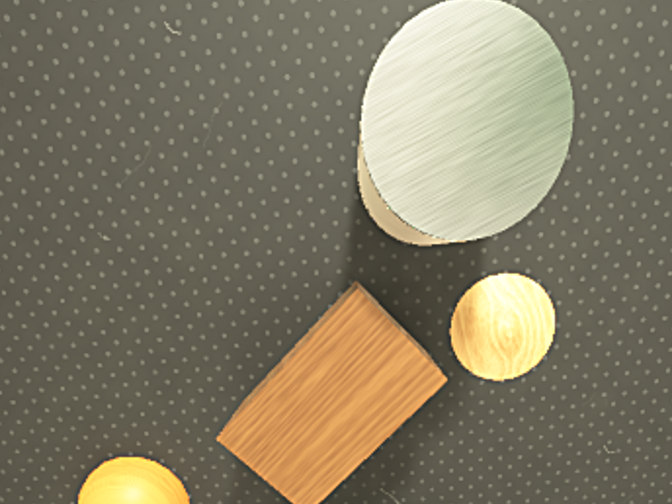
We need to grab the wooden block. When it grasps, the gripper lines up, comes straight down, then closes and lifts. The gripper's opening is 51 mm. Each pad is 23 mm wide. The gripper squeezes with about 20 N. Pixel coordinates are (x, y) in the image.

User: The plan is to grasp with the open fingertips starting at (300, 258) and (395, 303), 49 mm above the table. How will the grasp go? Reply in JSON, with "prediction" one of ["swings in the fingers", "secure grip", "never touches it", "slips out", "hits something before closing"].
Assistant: {"prediction": "hits something before closing"}
